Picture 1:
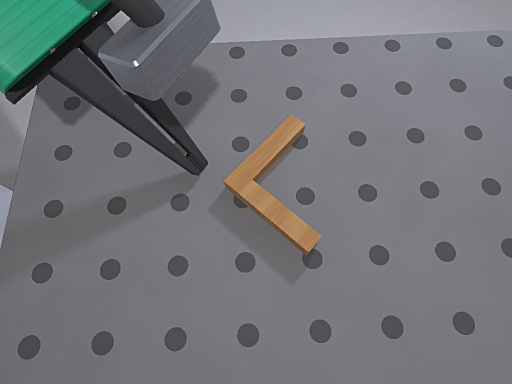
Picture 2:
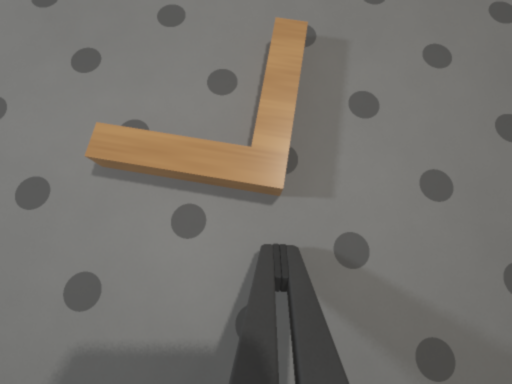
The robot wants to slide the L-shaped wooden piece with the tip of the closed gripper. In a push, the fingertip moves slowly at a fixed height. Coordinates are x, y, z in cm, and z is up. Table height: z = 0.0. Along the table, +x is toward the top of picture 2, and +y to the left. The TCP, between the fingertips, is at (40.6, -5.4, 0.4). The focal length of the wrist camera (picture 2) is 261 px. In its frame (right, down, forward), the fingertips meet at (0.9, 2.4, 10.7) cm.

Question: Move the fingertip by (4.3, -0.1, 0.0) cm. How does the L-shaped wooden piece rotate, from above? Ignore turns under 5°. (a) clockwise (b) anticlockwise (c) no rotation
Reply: b

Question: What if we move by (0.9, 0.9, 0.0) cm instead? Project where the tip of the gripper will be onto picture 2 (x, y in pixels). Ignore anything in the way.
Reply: (257, 229)
